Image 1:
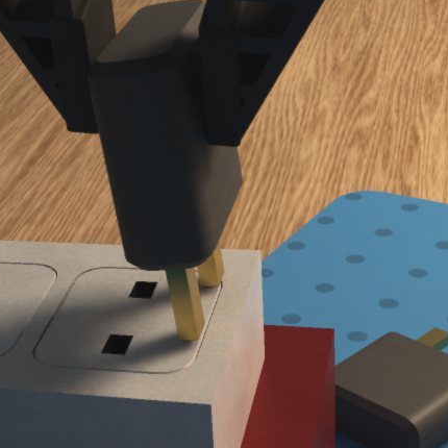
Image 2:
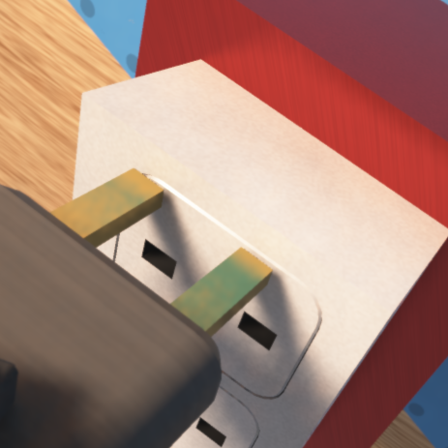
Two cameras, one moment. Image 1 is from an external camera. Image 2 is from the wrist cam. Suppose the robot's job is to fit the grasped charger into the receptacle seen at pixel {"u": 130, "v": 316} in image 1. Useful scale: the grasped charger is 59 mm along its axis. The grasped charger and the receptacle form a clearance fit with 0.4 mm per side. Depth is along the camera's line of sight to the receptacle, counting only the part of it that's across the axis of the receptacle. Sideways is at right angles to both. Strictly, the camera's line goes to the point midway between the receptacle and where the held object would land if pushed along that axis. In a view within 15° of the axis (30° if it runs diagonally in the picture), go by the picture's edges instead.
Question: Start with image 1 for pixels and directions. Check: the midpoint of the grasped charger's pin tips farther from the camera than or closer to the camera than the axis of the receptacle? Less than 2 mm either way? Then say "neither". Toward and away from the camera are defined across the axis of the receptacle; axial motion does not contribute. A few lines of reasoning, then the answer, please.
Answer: Image 1: tip at (203, 306), receptacle at (130, 316)
Image 2: tip at (202, 224), receptacle at (207, 294)
Let g be the gap along the axis, d the offset away from image 1's camera, and s the offset to the right in image 1
s ≈ 14.9 mm
In image 1 it looks 0.5 mm out along the axis: 0.86 g + 0.5 d - 0.02 s = 0.5
In image 2 it looks -9.2 mm across the axis (down is positive): -0.81 d - 0.58 s = -9.2
Solving: g = 0.5 mm, d = 0.7 mm
Final answer: neither
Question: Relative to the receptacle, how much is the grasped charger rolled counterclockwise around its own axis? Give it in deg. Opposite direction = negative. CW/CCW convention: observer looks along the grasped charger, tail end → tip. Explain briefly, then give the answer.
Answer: Across its tip, its midline runs from (193, 307) to (212, 306)
Matched to the receptacle, that would run from (193, 307) to (212, 306)
So it's rolled about 0°
Final answer: 0
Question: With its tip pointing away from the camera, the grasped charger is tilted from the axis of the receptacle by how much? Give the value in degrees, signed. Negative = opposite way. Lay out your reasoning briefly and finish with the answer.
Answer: If it were straight, the grasped charger would be seen about 60° from end-on
It's seen about 62° from end-on
Its tail end leans 62 - 60 = 2° farther from the camera, so its tip points closer to the camera
Final answer: -2
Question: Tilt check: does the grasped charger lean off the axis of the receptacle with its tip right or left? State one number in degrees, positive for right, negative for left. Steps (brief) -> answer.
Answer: Tip at (203, 306)
50 mm back along its center line: (160, 73)
If it were straight, that would be at (188, 72)
The difference has a component of 27.6 px left
At about 5.4 px/mm, that's 27.6 / 5.4 = 5.1 mm
Its tail end leans asin(5.1 / 50) = 6° that way, so its tip points right
Final answer: +6
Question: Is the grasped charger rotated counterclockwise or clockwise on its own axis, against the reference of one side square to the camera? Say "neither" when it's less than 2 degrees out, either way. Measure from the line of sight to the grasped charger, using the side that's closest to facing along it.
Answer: Clockwise
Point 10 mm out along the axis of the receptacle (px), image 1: (126, 273)
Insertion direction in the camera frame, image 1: [0.10, 0.88, 0.46]
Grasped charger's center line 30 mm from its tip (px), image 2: (32, 344)
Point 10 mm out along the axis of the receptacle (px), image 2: (166, 326)
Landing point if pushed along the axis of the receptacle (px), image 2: (204, 223)
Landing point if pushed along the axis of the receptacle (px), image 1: (203, 308)
